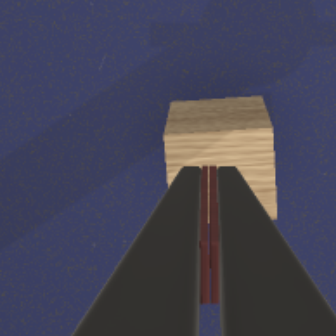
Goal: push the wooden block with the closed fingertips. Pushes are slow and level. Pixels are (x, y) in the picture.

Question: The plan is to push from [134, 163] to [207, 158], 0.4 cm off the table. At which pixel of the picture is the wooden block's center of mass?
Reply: [220, 155]

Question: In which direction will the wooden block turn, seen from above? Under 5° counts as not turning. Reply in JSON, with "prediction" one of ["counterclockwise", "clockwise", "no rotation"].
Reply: {"prediction": "counterclockwise"}
